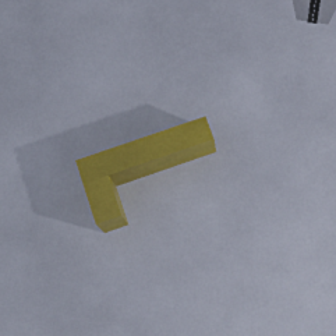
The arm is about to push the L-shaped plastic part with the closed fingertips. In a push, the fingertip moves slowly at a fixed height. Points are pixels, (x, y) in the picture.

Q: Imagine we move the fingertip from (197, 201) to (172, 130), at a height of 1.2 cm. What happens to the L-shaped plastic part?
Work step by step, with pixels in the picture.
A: In the picture, it goes mostly up.
The center of mass is at (138, 167).
The push's line passes right of the center of mass.
Pushing up, right of the center of mass, turns it counterclockwise.
Answer: It slides, and turns counterclockwise by about 30° (seen from above).
